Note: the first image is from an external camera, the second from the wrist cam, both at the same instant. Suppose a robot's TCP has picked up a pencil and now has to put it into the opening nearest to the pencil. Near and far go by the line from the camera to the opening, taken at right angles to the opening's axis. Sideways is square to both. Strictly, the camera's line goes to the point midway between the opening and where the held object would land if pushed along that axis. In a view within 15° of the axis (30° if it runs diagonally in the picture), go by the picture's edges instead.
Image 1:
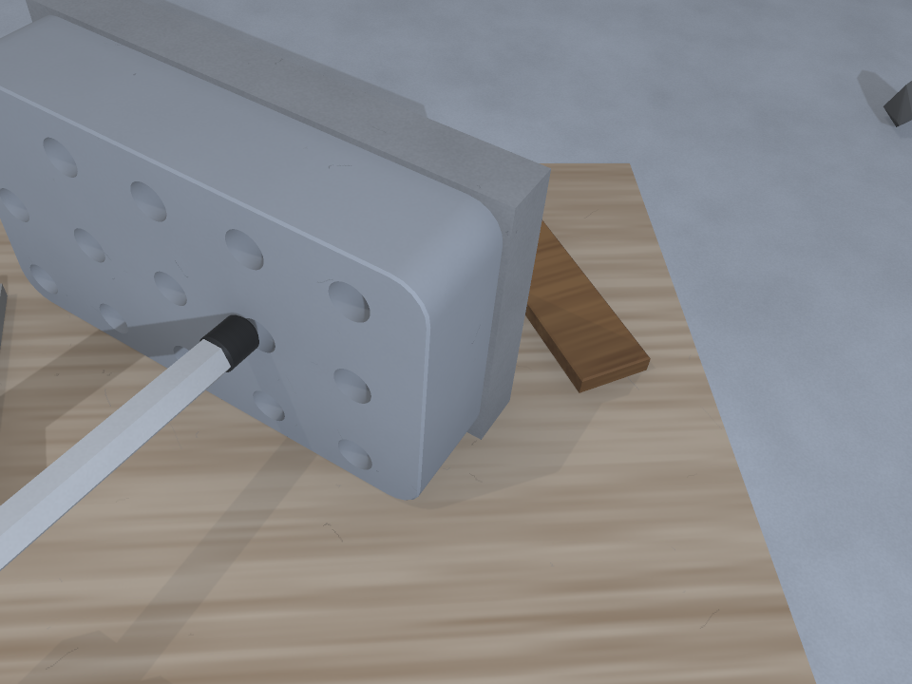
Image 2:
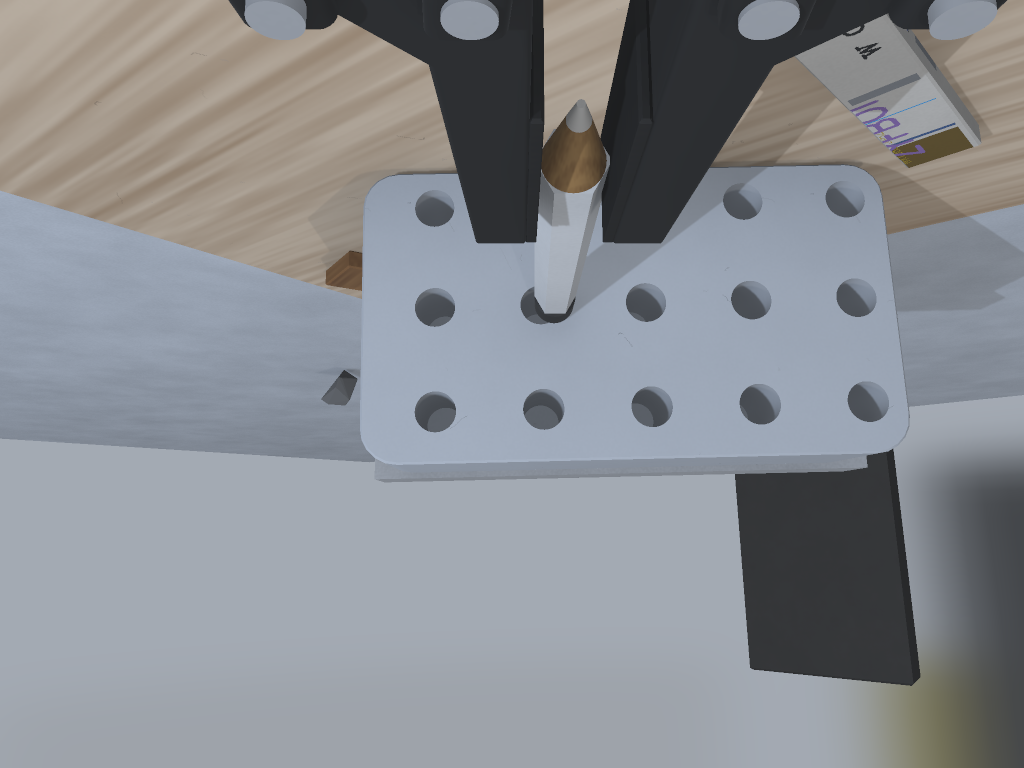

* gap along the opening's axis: 0.6 mm
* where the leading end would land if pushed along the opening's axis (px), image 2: (553, 305)
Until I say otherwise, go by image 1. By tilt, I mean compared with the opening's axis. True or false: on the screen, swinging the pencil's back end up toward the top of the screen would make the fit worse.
True
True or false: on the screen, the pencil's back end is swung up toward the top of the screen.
True
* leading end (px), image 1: (244, 330)
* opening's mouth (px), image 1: (257, 335)
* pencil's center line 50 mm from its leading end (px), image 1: (95, 457)
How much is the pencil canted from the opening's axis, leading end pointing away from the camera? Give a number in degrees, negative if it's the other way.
5
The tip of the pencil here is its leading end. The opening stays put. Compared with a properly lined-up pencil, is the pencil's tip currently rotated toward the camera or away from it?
The tip is rotated 5° away from the camera.
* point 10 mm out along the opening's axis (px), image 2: (541, 293)
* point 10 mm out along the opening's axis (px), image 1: (231, 360)
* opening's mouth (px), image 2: (540, 304)
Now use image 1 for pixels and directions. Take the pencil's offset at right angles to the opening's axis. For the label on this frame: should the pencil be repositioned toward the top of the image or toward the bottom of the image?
Bottom
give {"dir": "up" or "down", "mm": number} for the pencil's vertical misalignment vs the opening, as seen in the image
{"dir": "up", "mm": 3.2}
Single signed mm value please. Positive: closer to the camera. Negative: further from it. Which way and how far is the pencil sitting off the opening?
-1.9
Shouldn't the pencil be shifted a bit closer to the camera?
Yes
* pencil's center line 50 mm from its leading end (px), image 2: (560, 257)
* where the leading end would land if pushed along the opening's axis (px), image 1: (246, 329)
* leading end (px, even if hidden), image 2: (553, 304)
